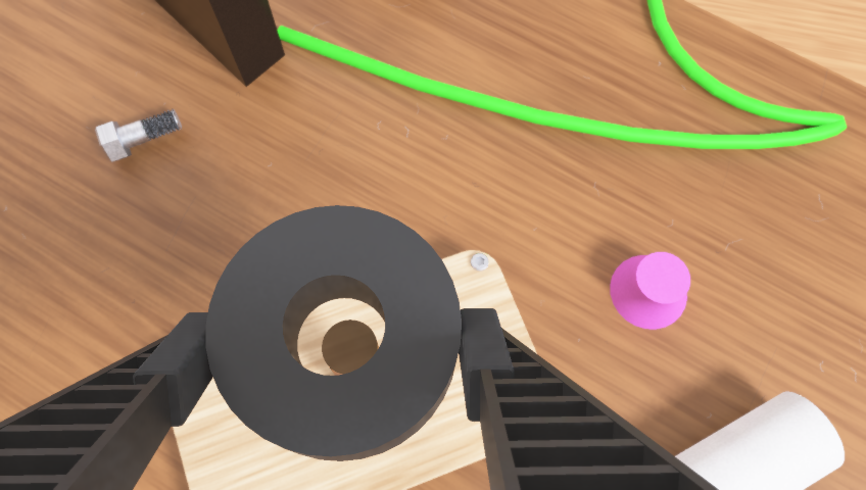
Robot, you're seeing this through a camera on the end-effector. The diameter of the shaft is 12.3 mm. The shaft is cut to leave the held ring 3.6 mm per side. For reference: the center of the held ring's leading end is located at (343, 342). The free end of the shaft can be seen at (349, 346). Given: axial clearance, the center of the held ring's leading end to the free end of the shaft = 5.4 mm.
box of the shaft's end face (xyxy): [321, 319, 377, 374]
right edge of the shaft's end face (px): (377, 346)
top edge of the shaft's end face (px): (350, 319)
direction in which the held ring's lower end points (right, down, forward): [0.00, 0.32, 0.95]
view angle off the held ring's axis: 13°
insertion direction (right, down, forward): [0.00, 0.32, 0.95]
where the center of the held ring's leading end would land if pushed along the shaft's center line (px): (345, 347)
